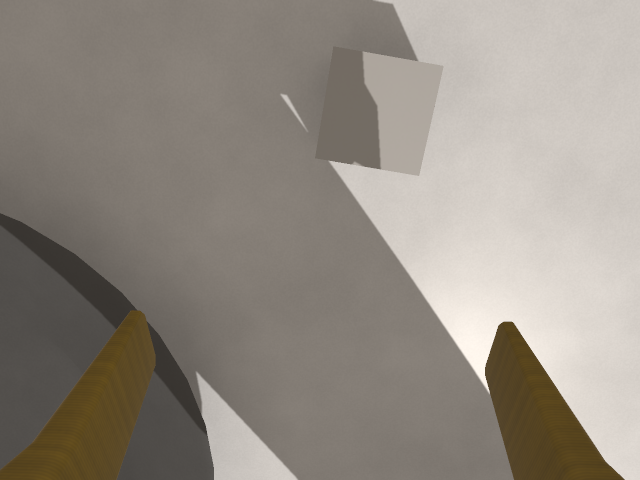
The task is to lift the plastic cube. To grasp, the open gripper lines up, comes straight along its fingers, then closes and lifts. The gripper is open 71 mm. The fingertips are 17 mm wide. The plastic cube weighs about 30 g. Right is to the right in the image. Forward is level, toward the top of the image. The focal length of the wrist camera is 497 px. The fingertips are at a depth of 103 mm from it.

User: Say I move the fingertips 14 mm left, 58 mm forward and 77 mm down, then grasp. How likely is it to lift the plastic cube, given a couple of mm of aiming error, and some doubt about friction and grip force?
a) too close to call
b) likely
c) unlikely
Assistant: c

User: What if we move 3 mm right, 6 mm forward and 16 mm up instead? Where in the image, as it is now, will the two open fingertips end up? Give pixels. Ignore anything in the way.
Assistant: (135, 350) and (544, 362)

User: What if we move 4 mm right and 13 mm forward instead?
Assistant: (165, 278) and (519, 288)

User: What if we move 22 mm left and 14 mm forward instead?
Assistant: (36, 272) and (388, 283)
